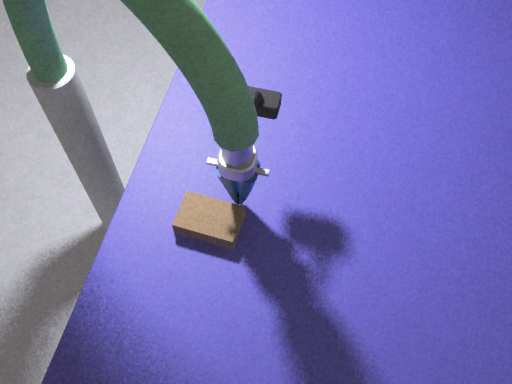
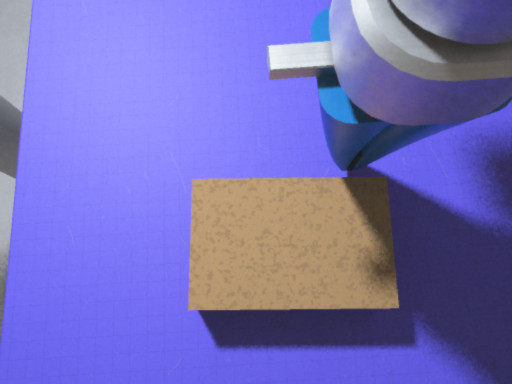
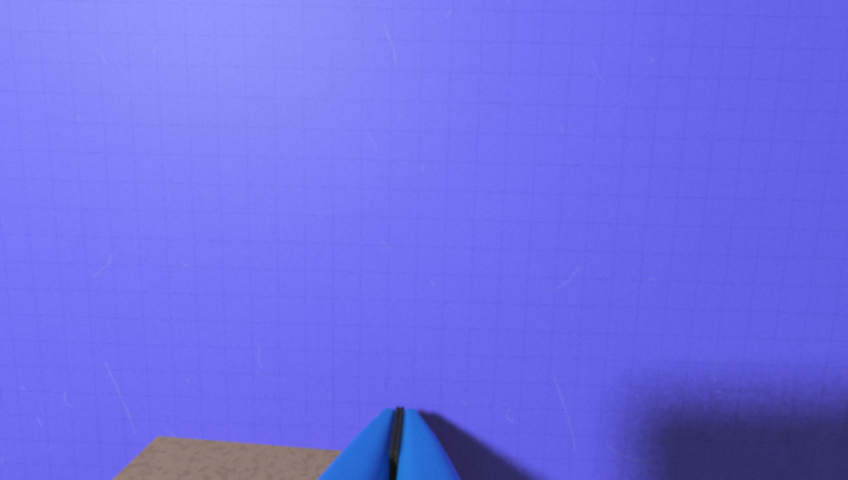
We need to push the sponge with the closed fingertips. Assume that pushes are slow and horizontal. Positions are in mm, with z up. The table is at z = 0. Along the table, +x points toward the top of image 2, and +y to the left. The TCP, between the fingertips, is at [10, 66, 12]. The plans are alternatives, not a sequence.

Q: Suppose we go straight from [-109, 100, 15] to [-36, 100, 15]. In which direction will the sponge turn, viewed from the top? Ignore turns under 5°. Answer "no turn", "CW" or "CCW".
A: no turn

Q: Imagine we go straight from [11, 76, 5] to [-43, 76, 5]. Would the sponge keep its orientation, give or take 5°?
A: No.

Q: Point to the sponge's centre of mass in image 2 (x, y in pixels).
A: [289, 244]

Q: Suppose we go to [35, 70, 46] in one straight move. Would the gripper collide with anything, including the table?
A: No.

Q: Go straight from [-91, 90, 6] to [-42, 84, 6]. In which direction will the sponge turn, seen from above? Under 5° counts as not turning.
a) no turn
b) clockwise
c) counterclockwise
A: c

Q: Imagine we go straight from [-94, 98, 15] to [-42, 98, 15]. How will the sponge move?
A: It slides along with almost no turn.

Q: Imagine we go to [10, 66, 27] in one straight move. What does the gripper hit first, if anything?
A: Nothing

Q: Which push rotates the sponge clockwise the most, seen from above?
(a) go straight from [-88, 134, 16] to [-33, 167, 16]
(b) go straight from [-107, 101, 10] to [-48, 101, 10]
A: (a)

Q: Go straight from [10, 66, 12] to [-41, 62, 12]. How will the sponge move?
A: It slides, and turns clockwise by about 35° (seen from above).

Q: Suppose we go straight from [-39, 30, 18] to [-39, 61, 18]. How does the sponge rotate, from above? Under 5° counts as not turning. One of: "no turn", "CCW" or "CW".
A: no turn

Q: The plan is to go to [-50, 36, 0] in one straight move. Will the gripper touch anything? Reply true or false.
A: true

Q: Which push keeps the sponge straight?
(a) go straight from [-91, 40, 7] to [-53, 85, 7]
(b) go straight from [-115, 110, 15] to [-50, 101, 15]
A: (b)

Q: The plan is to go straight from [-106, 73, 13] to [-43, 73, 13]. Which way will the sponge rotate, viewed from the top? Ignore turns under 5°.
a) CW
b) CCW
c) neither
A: b

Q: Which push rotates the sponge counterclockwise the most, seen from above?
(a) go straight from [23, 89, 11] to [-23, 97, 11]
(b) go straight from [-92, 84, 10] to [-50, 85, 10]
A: (b)

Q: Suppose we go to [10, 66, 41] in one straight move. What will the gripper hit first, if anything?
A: Nothing

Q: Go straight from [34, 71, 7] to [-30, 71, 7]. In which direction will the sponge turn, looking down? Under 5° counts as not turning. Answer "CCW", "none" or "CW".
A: CW

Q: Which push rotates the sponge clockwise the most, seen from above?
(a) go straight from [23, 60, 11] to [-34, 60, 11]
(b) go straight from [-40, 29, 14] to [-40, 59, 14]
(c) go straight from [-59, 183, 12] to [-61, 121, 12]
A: (a)
